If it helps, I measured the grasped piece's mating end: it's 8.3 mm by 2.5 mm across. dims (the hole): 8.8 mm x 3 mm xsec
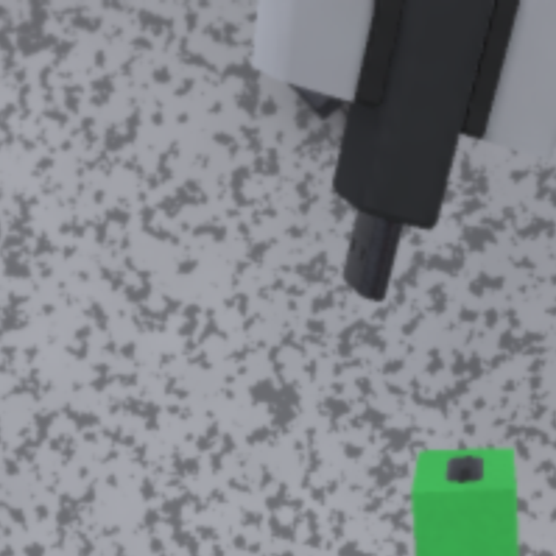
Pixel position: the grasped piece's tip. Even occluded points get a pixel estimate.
(362, 290)

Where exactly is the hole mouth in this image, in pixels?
(465, 468)

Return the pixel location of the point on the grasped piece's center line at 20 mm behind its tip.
(420, 51)

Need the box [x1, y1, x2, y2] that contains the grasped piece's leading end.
[341, 278, 383, 302]

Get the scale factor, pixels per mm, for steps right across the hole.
12.4

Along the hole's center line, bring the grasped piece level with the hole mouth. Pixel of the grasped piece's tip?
(372, 428)

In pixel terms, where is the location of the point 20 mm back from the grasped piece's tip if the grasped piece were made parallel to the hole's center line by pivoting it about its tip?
(344, 41)

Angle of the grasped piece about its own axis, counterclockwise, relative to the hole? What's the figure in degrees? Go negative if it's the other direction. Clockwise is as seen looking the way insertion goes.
19.0

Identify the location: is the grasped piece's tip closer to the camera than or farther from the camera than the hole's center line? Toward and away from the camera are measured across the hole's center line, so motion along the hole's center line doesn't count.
Farther

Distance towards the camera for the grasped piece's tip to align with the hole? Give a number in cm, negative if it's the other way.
1.69

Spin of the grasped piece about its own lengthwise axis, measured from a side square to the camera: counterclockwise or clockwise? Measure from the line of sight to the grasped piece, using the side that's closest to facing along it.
Counterclockwise

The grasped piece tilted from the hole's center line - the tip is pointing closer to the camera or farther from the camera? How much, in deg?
Farther, 2.5°

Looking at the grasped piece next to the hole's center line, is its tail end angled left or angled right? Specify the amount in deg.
Right, 18.0°
